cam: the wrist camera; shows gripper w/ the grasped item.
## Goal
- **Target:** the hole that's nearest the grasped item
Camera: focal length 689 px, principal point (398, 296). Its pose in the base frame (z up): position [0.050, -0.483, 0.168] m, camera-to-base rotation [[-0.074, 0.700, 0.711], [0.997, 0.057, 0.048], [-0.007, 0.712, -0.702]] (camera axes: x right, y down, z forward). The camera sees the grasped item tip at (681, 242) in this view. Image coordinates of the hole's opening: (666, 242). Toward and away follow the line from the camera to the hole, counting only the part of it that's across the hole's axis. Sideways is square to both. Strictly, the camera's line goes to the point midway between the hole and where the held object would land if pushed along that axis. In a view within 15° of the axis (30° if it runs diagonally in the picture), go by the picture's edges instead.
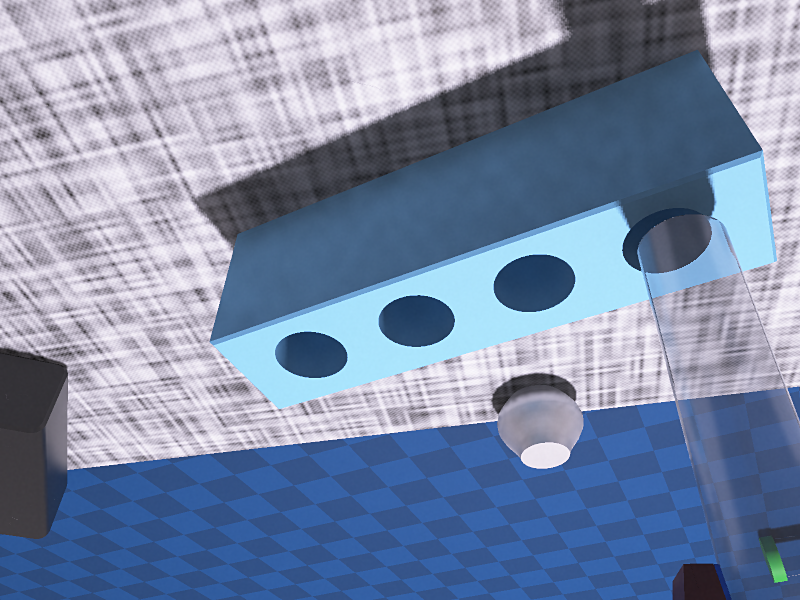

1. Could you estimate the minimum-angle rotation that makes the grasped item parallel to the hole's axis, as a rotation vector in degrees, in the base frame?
[-1, -5, 0]
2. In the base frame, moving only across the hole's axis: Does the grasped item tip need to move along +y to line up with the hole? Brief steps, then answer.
Move right ≈ -2.8 mm, along [-0.58, 0.82, 0.00]
Move farther from the camera ≈ 5.4 mm, along [0.82, 0.58, 0.00]
y: -2.8 × 0.82 + 5.4 × 0.58 = 0.8 mm
So: Yes
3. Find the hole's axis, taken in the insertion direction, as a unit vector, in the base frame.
[0.00, 0.00, -1.00]
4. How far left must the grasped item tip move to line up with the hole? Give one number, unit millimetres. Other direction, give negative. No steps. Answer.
2.8
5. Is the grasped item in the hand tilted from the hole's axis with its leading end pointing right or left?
Right
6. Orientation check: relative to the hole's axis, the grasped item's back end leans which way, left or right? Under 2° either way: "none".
Left
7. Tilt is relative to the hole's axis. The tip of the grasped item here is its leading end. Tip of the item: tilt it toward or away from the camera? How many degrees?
Away, 4°
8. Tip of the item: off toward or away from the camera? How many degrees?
Toward, 4°
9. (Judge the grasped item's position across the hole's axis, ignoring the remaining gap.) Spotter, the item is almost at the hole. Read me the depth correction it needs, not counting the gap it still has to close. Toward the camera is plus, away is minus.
-5.4 mm
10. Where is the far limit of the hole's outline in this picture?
(678, 269)
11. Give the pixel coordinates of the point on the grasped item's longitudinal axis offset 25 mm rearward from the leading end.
(710, 334)
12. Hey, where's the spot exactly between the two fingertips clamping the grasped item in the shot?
(779, 572)
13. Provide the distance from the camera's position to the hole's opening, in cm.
17.2 cm
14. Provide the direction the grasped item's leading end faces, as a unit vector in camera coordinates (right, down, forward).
[0.03, -0.77, 0.64]
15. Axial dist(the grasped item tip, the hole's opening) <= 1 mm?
No
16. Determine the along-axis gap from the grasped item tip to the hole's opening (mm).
7.0
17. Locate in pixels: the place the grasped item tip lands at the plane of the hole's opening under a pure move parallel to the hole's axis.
(672, 221)
